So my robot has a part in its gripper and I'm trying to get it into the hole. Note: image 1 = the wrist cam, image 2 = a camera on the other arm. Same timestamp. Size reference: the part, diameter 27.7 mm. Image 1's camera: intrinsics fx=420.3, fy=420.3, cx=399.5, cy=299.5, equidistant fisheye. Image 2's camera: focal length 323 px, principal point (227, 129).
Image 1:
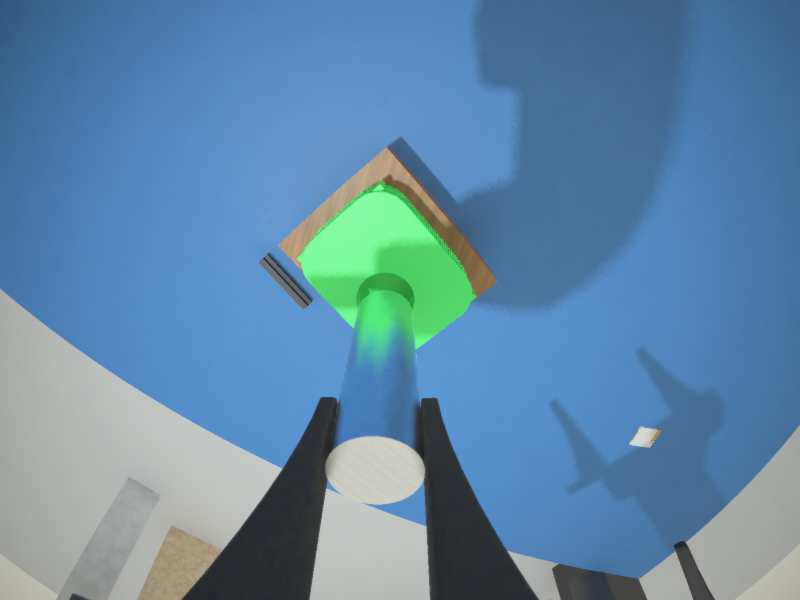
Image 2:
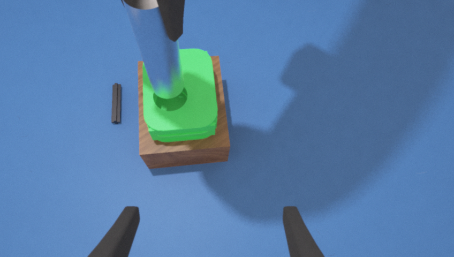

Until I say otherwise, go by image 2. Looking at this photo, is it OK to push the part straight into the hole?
Yes. It's lined up and straight, so push it straight in.
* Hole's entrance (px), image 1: (385, 300)
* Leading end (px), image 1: (384, 316)
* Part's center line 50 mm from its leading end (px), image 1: (381, 370)
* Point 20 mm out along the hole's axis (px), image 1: (384, 315)
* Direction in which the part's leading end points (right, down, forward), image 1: [0.00, -0.38, 0.93]
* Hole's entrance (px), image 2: (170, 95)
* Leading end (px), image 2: (168, 84)
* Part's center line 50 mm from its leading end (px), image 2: (159, 49)
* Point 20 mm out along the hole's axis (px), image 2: (167, 84)
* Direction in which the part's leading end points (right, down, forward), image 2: [-0.05, 0.37, 0.93]
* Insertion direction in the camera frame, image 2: [-0.05, 0.37, 0.93]
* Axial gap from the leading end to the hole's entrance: 21.0 mm
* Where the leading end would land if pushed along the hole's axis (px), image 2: (170, 95)
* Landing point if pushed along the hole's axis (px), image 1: (386, 300)
